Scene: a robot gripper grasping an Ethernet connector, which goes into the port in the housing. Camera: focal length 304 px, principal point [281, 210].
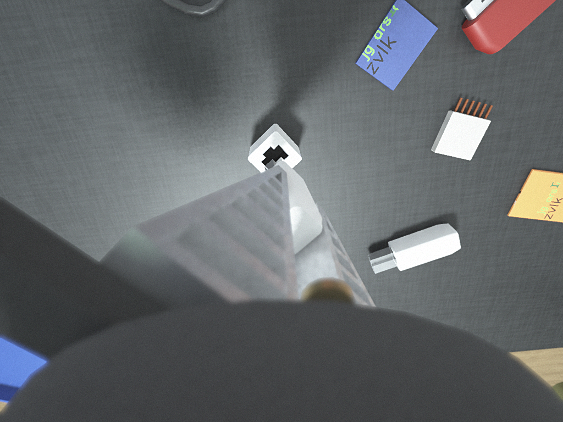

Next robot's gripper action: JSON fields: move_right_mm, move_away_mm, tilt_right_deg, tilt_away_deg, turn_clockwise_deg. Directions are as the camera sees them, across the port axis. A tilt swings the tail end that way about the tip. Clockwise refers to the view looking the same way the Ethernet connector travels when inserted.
{"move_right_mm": -0.8, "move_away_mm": -0.8, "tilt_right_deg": -5, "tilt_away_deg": 0, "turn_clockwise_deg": 1}
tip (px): [276, 170]
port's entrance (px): [274, 158]
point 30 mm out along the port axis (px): [275, 181]
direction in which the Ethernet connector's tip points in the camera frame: [-0.11, -0.46, 0.88]
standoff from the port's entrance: 15 mm
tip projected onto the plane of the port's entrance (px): [276, 160]
